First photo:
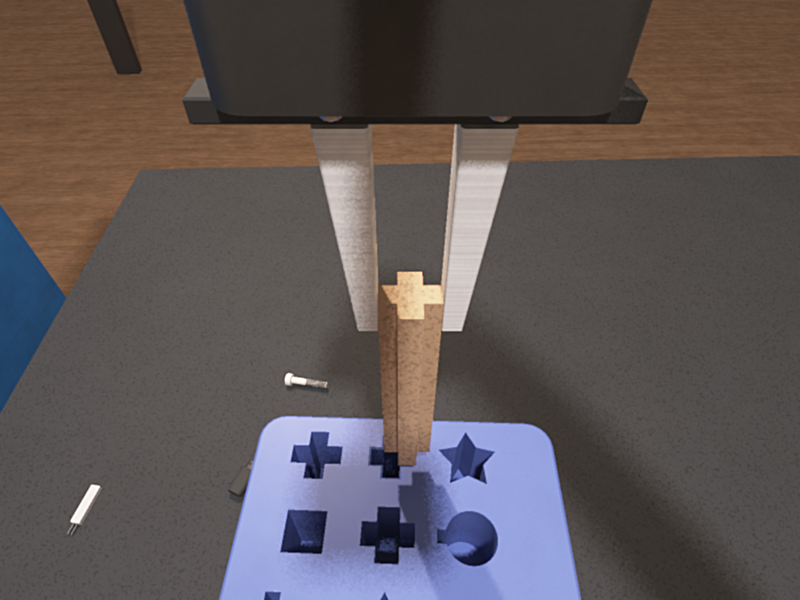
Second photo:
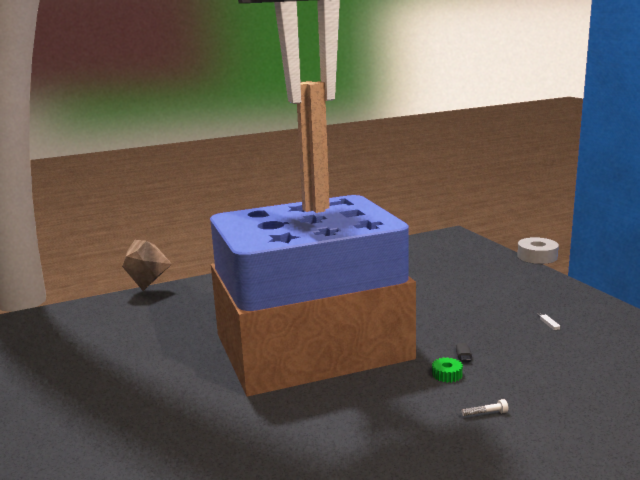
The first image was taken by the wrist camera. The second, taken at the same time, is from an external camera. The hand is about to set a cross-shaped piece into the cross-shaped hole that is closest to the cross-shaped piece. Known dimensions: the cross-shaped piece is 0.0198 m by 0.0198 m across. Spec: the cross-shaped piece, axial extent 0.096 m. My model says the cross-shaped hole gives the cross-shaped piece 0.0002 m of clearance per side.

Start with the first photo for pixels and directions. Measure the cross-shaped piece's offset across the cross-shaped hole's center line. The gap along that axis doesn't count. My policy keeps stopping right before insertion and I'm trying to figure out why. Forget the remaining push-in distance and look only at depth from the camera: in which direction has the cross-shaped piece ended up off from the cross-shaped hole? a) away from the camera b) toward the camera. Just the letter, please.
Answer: b
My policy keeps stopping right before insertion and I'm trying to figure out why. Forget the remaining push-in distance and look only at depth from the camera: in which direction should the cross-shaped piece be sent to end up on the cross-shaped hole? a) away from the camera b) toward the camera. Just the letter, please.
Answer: a
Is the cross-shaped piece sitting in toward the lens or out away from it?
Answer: in
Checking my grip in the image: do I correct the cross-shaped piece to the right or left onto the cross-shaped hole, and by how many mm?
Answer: Left, 7.1 mm
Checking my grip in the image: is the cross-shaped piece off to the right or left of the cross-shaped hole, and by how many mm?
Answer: Right, 7.1 mm
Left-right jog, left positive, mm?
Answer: 7.1 mm
